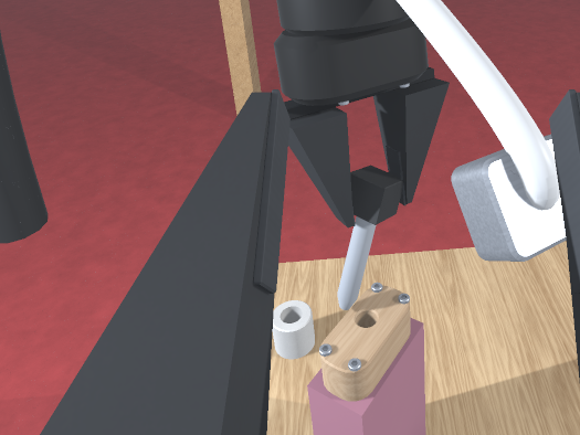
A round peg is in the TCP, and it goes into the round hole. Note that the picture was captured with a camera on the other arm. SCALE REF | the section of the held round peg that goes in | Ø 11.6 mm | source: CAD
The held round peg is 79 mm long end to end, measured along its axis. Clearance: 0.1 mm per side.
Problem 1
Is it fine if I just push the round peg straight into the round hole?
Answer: Not yet. Tilt the round peg's top 17° to the left and 11° nearer to the camera, pivoting on its tip. Move the round peg 11.5 mm to the right and 7.3 mm nearer to the camera. Then push it straight in.
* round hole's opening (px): [366, 318]
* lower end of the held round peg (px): [344, 306]
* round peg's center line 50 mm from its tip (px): [365, 224]
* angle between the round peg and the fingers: 21°
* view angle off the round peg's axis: 58°
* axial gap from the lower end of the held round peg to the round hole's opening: 2.5 mm
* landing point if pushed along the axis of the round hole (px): [344, 310]
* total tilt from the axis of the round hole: 20°
